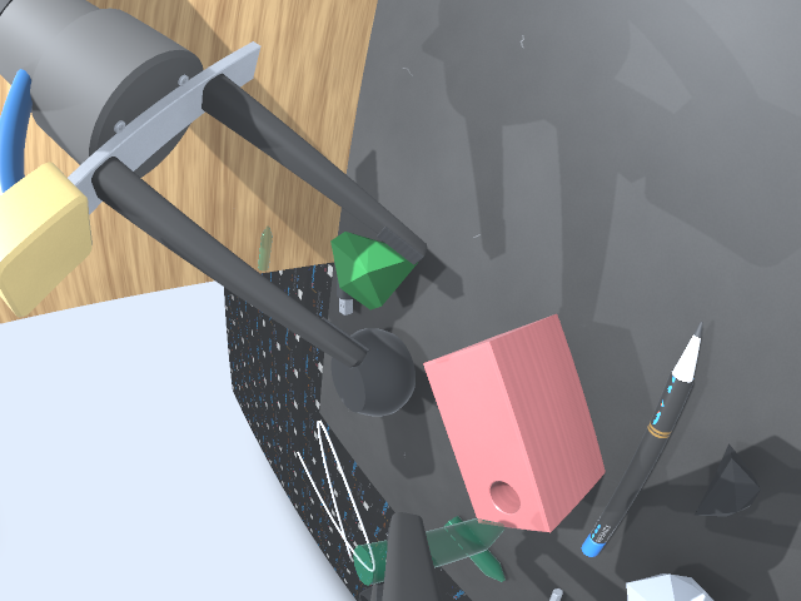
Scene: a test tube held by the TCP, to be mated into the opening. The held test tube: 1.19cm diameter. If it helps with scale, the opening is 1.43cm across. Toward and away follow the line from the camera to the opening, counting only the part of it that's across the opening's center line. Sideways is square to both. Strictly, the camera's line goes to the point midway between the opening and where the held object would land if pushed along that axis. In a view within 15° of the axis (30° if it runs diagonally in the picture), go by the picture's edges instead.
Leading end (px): (501, 527)
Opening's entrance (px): (504, 498)
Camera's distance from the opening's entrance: 14.9 cm
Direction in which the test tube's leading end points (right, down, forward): [0.85, 0.11, 0.51]
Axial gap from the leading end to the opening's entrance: 0.0095 m
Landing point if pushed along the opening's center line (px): (518, 513)
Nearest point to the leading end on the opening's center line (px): (487, 511)

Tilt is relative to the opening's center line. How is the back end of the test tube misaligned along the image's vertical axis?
Tilted up

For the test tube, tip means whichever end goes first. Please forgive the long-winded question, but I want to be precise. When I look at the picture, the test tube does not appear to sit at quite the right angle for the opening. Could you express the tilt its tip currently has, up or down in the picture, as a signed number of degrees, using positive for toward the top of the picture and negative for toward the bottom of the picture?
-15.6°

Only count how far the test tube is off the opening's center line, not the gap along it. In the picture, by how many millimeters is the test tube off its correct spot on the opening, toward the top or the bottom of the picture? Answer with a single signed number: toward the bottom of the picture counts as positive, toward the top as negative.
+7.9 mm

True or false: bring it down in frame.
False
